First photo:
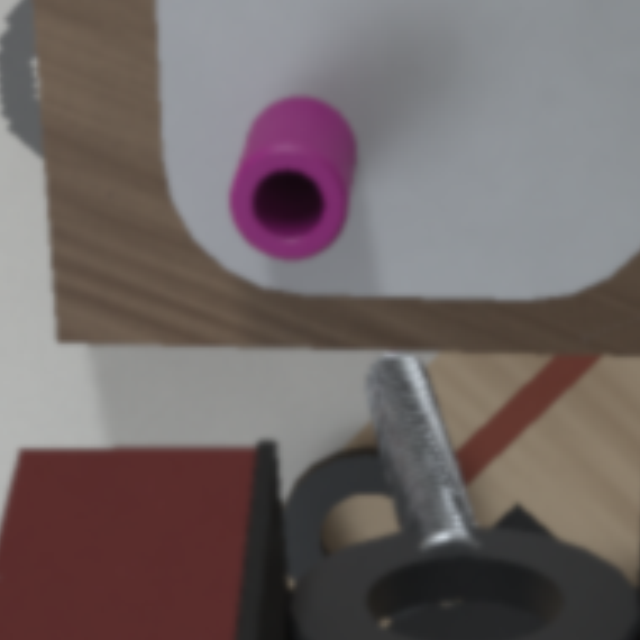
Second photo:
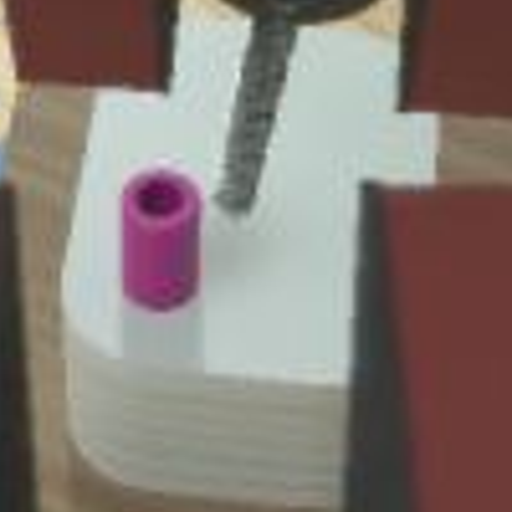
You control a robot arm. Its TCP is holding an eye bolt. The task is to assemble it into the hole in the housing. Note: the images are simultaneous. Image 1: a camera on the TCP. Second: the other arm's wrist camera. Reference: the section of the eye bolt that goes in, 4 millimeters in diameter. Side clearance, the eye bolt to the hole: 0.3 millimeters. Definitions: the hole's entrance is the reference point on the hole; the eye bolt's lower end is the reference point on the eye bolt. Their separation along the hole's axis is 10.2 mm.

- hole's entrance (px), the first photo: [288, 205]
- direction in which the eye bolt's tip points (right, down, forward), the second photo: [-0.14, 0.57, 0.81]
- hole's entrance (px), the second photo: [160, 198]
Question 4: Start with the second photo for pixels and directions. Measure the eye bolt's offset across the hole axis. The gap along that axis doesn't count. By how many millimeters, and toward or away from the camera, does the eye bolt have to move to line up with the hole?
8.4 mm away from the camera.
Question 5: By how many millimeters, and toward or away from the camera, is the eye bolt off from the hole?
8.4 mm toward the camera.
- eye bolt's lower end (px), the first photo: [396, 381]
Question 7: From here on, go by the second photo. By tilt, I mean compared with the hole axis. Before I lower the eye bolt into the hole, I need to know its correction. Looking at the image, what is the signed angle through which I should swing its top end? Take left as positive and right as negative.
7°
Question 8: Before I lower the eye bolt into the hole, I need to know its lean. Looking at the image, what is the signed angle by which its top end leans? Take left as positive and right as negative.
-7°
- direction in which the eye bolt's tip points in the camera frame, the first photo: [-0.13, -0.45, 0.88]
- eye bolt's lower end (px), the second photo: [231, 200]
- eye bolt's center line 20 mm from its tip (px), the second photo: [270, 42]
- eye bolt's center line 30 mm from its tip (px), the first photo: [459, 604]
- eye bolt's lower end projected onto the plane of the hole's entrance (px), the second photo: [228, 272]
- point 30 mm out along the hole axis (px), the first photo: [246, 379]
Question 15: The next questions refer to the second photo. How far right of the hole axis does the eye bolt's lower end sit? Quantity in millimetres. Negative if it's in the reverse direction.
6.3
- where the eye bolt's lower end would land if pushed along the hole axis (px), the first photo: [400, 323]
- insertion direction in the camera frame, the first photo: [-0.01, -0.46, 0.89]
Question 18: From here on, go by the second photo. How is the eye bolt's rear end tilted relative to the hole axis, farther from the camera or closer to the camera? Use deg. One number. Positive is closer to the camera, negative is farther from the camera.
0
